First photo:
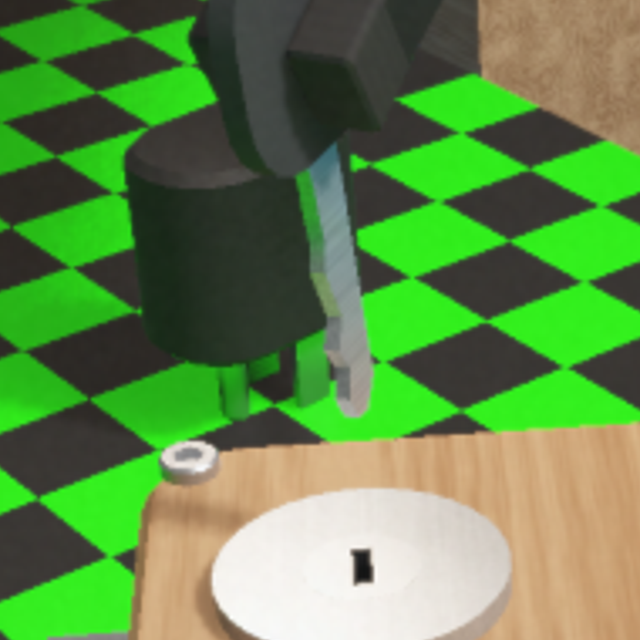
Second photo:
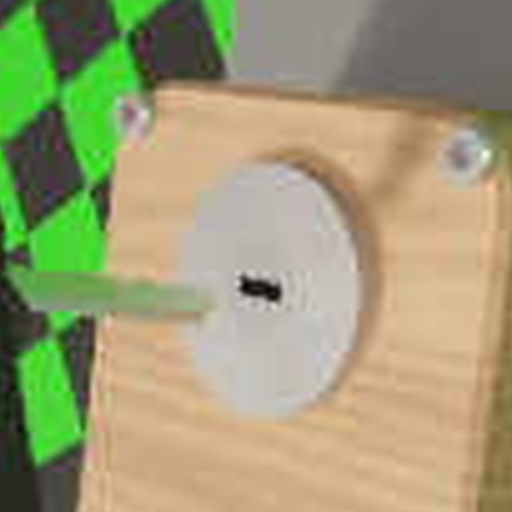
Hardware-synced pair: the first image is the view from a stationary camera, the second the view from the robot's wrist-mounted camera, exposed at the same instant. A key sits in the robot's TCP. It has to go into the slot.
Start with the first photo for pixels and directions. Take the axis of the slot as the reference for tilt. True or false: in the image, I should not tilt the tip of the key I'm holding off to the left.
False
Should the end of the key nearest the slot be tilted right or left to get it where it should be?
left
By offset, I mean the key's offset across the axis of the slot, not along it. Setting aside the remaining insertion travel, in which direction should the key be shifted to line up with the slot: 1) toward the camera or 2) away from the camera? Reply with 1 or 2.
1
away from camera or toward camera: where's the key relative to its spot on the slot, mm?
away from camera, 7 mm
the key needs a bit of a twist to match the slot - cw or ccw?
ccw
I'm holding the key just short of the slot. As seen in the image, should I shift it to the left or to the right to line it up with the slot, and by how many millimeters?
To the left, 1 mm
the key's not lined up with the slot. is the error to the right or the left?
to the right
